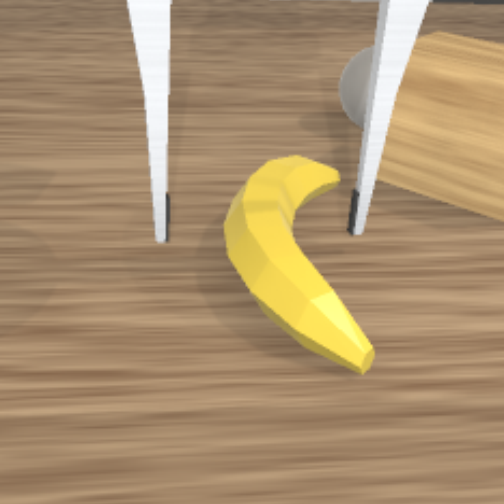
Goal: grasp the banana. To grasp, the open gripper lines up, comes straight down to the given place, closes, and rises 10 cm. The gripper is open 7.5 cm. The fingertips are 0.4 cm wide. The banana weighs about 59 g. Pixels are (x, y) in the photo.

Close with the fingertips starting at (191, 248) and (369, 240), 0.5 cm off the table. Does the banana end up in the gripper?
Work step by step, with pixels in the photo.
Way in: clear.
The fingers overlap it by 1.9 cm from their tips.
Width at the pads: 2.7 cm
Once gripped, the pads press on it about 10° from head-on.
Weight: about 59 g
Center of mass: (279, 231), 0.5 cm horizontally from the middle of where it's gripped
The pads can hold that.
Answer: Yes.
